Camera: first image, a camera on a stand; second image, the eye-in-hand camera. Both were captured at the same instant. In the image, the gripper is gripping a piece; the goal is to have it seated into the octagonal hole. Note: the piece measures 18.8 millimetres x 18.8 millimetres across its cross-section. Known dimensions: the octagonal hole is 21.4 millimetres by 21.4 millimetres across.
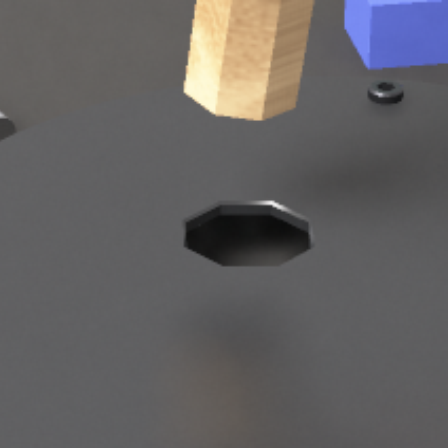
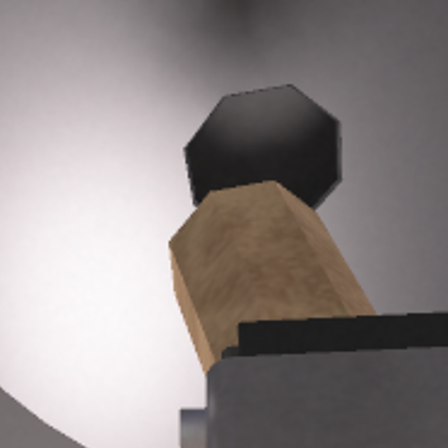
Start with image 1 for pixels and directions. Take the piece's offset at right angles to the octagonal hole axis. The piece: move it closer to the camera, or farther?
Closer
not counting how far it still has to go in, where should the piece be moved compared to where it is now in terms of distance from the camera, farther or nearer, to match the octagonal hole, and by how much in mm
nearer, 6.5 mm
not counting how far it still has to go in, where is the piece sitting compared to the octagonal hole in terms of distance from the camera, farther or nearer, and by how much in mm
farther, 6.5 mm
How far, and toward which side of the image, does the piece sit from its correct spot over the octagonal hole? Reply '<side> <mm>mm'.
left 1.9mm
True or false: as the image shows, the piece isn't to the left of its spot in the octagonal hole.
False
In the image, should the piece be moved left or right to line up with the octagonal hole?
Right
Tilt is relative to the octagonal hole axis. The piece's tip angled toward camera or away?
away
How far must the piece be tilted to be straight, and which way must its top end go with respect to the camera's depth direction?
5 degrees, top end away from the camera
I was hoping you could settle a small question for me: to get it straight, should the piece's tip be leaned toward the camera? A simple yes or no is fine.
Yes
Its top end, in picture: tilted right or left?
right
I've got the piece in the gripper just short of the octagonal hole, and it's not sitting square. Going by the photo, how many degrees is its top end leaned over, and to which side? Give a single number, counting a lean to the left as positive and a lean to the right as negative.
-6°
